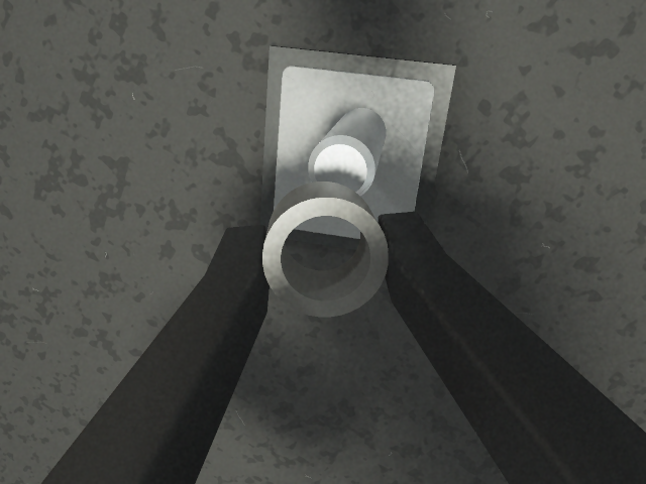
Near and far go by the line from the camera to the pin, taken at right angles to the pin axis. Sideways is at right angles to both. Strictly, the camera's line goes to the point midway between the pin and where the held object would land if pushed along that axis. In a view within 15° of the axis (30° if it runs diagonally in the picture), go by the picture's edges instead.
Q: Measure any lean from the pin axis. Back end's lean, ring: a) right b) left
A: a
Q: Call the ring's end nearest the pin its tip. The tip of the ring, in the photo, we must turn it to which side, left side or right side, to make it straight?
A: right
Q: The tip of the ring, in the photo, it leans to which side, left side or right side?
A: left
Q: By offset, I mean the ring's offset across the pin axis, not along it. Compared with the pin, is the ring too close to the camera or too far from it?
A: Too far
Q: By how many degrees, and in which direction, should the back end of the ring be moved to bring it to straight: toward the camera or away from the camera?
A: 10°, away from the camera
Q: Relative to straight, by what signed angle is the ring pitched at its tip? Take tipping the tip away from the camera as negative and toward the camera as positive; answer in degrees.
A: -10°
